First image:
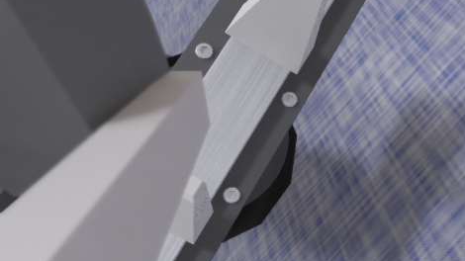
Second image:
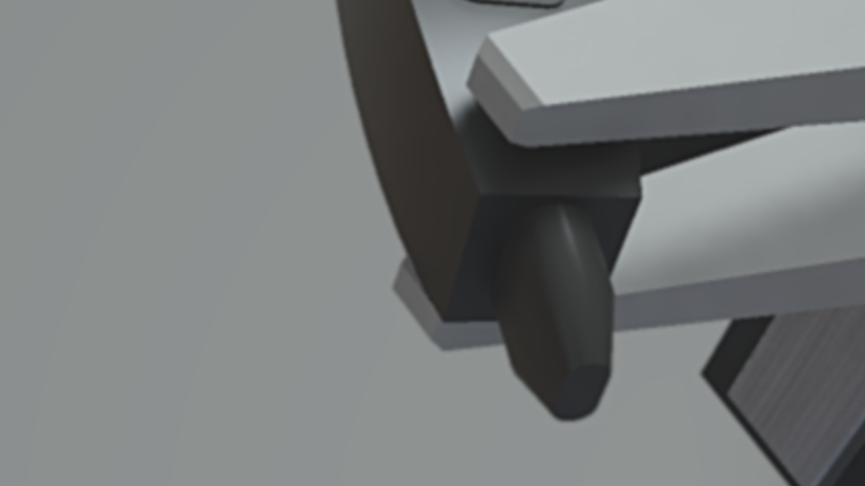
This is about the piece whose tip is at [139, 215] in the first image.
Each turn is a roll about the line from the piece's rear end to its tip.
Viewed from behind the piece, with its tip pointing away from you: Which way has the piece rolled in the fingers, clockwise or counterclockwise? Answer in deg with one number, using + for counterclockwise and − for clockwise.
-6
